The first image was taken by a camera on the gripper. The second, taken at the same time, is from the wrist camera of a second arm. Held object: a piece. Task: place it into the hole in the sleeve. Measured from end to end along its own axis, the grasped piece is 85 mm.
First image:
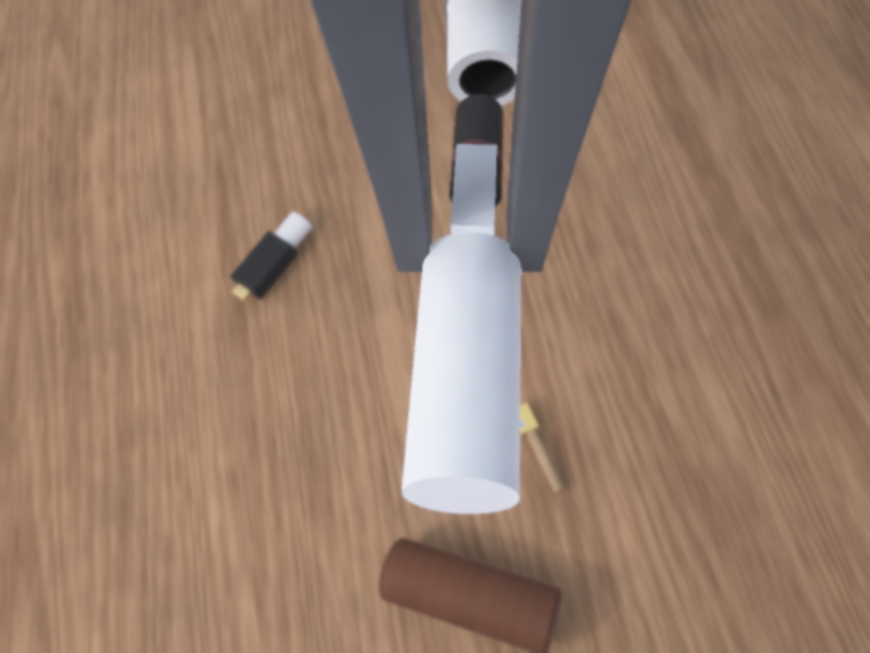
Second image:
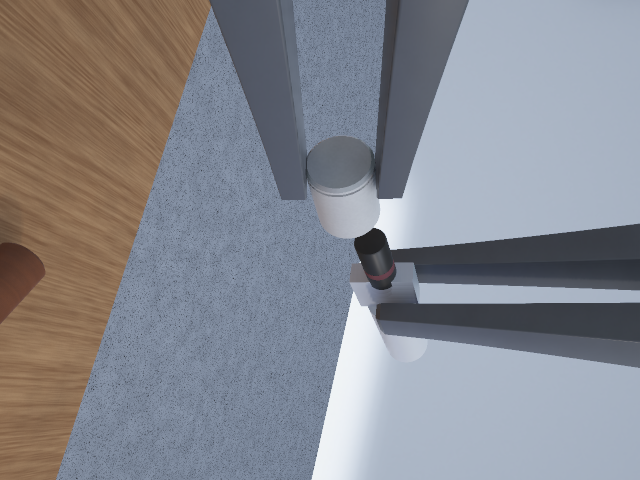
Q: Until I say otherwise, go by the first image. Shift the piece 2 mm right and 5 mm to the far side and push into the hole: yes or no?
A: No. Swing the piece's tail end 3° right and 7° to the far side, pivoting on its leading end. Then make that move, and slide it straight in.
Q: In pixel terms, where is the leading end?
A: (479, 112)
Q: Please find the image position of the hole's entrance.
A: (487, 80)
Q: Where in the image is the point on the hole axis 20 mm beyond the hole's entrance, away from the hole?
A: (489, 151)
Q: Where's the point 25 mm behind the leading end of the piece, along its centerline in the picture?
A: (475, 201)
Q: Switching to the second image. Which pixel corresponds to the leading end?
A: (369, 240)
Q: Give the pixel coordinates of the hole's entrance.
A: (349, 211)
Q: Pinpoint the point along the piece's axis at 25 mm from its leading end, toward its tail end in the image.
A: (383, 278)
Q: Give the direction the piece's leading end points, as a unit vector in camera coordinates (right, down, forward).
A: [-0.26, -0.53, -0.81]
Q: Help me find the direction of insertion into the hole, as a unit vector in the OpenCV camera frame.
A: [-0.14, -0.48, -0.87]
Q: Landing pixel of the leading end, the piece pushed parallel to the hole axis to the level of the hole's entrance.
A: (366, 218)
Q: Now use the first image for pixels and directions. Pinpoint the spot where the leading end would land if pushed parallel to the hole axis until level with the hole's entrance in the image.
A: (478, 63)
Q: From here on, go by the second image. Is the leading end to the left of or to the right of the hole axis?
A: Right
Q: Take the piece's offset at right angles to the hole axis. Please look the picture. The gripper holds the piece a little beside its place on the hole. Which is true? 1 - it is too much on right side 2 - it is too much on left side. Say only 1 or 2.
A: 1
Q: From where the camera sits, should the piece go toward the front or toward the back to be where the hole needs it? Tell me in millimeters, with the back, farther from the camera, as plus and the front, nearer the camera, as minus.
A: +3 mm
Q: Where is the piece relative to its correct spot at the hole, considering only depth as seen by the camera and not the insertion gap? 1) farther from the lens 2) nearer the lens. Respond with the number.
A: 2
